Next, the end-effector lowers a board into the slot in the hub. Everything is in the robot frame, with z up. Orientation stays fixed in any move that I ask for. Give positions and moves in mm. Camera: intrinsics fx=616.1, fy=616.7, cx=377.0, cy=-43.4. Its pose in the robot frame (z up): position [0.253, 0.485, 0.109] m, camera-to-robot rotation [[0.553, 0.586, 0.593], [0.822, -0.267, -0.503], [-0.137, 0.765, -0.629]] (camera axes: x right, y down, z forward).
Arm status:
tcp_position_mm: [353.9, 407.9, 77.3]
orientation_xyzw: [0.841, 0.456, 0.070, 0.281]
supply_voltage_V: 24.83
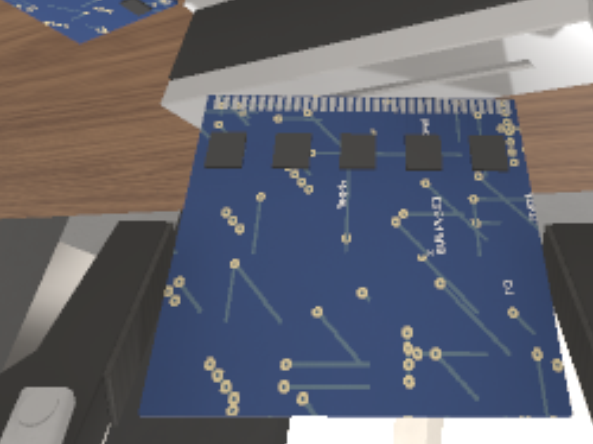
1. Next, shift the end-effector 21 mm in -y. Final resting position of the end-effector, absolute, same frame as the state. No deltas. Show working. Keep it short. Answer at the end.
Now at [353.9, 407.9, 77.3]
Move by [0.0, -21.0, 0.0]
x: 353.9 + 0.0 = 353.9
y: 407.9 - 21.0 = 386.9
z: 77.3 + 0.0 = 77.3
Answer: [353.9, 386.9, 77.3]
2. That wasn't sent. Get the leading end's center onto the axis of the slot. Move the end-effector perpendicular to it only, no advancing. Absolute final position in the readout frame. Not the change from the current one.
[360.3, 409.8, 77.3]
